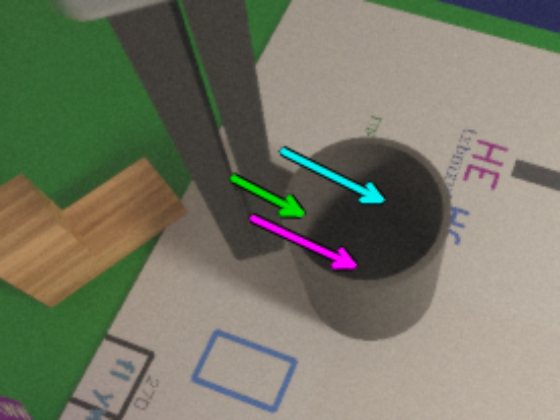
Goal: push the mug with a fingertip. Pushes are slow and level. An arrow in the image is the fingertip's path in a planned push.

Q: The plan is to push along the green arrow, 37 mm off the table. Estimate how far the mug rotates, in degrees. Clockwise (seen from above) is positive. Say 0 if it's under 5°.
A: 0
